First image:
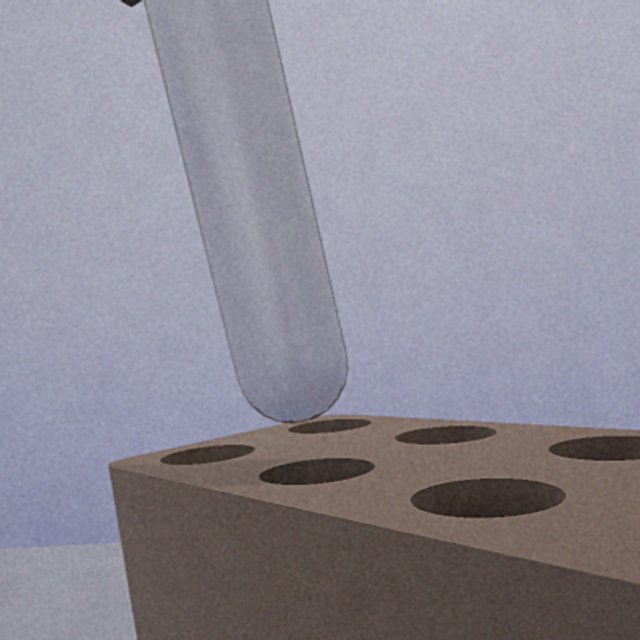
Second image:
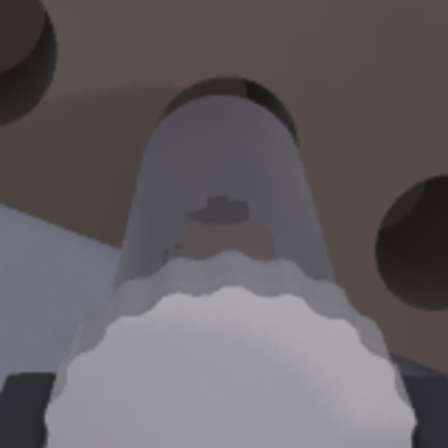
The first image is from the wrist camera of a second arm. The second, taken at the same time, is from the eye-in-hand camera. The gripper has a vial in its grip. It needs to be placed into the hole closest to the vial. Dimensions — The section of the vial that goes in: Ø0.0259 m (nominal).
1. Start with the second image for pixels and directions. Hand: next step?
Tilt the vial's tail end 9.1° right, pivoting on its tip. Move the vial 2.6 mm right and 1.7 mm down in the image. Then guide it straight in.
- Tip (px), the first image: [304, 421]
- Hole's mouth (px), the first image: [316, 470]
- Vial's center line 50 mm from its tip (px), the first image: [252, 198]
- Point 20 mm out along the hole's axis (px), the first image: [308, 383]
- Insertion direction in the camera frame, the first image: [0.10, 0.97, 0.23]
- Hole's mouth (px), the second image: [224, 153]
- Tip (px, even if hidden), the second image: [220, 159]
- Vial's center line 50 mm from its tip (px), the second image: [223, 244]
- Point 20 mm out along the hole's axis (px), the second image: [245, 182]
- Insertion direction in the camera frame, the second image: [-0.17, -0.41, 0.90]
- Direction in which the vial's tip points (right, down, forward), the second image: [-0.01, -0.40, 0.92]
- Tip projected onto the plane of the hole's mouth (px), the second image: [210, 144]
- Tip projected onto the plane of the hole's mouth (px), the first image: [309, 468]
